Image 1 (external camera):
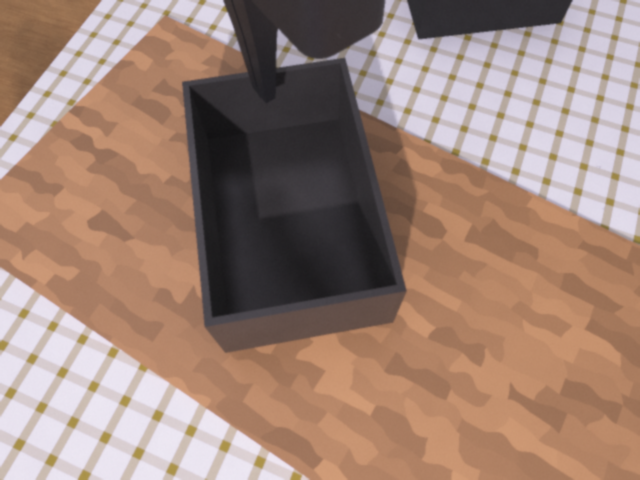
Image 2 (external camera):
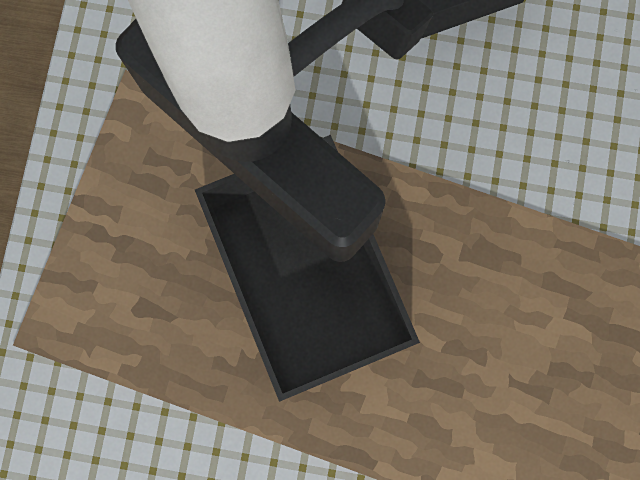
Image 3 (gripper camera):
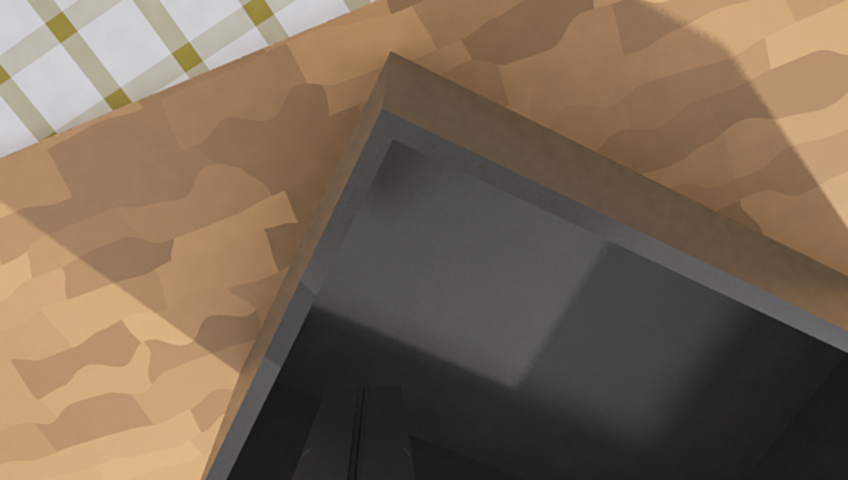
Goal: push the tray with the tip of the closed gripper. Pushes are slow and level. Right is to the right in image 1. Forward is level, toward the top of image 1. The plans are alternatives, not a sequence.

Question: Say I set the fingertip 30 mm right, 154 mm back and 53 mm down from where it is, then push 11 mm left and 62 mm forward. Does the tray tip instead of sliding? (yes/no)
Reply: no

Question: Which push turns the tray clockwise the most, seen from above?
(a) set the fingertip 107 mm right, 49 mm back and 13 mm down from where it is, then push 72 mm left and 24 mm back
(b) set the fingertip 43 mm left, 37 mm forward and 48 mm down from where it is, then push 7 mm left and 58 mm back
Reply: (a)

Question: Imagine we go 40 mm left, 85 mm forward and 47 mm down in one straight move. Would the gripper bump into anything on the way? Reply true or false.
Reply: true
